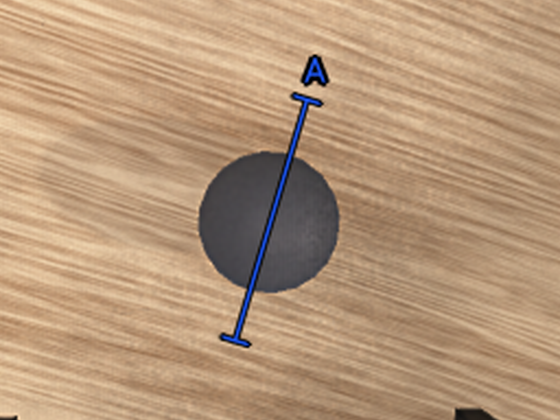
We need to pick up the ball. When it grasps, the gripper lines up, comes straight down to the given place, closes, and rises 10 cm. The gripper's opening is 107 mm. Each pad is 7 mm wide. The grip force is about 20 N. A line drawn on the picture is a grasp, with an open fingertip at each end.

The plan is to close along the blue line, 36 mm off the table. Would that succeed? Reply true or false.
true
